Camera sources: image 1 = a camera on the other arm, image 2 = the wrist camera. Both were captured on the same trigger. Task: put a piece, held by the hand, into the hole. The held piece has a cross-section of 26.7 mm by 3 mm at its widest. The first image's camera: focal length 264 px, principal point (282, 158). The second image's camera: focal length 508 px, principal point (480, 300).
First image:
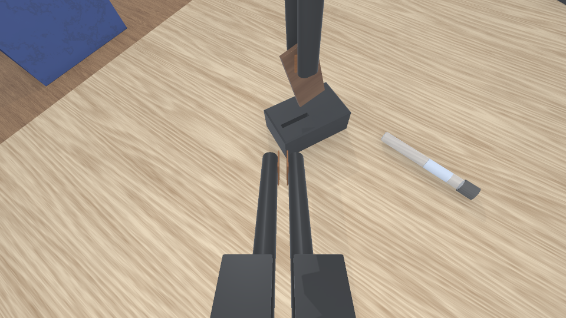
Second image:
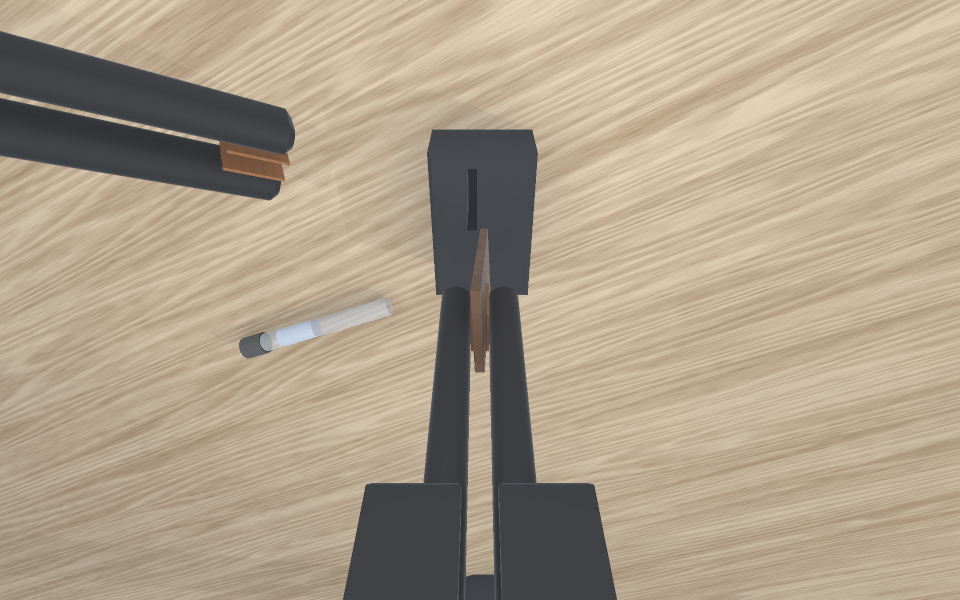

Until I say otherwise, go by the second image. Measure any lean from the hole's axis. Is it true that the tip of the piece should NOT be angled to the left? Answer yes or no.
no
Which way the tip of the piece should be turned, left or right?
It should be turned to the left.
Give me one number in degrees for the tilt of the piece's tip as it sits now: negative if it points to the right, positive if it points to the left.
-2.6°
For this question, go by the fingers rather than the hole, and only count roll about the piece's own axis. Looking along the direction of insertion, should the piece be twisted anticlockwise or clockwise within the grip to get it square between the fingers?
clockwise
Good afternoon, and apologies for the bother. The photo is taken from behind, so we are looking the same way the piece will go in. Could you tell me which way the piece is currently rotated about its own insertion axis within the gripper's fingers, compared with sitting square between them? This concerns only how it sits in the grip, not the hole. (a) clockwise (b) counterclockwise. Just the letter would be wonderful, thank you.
b
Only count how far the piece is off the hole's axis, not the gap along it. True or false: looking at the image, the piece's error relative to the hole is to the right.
True
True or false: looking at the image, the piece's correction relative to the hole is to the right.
False
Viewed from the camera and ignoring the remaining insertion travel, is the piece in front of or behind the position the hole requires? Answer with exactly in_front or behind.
behind
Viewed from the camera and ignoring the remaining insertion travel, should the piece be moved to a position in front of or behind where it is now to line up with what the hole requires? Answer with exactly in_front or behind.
in_front
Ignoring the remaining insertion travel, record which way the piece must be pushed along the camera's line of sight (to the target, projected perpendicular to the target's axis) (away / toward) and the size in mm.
Toward, 20.1 mm
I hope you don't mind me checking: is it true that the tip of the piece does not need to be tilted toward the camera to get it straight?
No
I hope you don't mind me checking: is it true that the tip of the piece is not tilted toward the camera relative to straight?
Yes
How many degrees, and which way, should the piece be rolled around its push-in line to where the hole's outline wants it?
3.1° clockwise.
